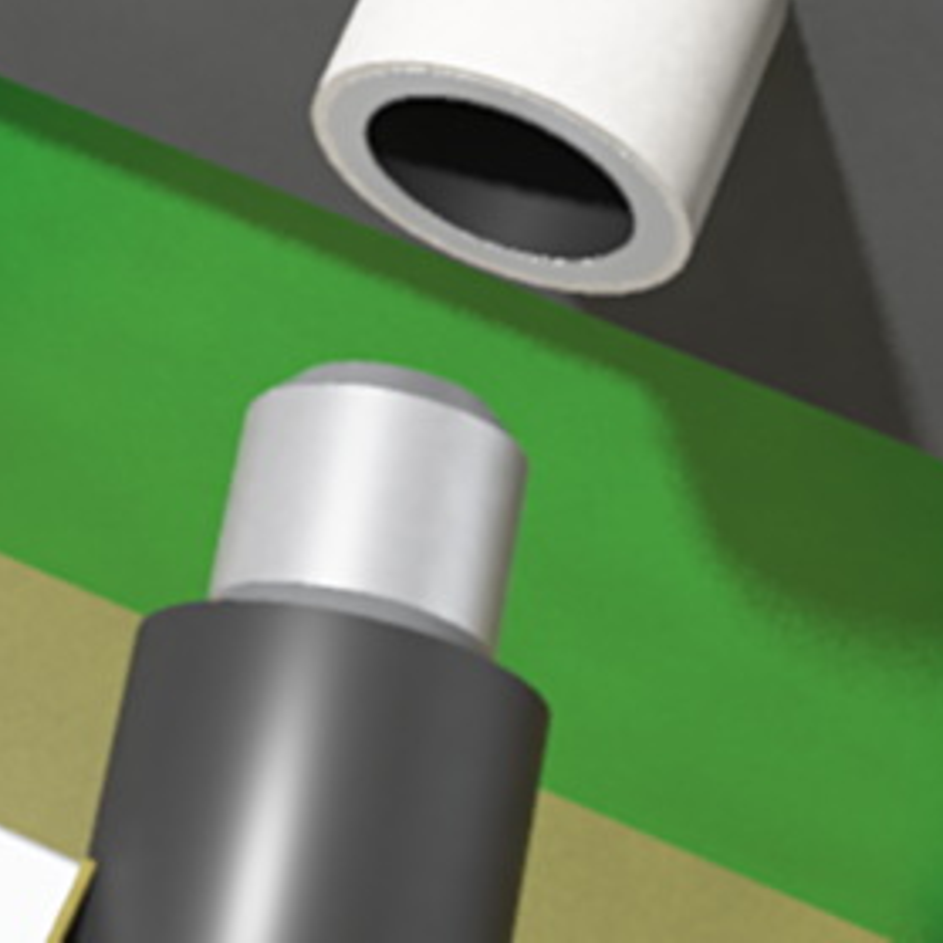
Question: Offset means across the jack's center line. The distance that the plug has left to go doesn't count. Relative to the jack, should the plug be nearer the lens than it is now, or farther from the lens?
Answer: Farther
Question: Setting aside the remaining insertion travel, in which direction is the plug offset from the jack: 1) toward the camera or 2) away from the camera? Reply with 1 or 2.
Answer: 1
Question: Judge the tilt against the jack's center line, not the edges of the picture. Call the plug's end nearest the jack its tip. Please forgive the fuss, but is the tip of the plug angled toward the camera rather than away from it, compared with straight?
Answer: Yes
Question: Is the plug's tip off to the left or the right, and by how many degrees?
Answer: The left, 12°
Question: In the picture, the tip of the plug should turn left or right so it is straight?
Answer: right
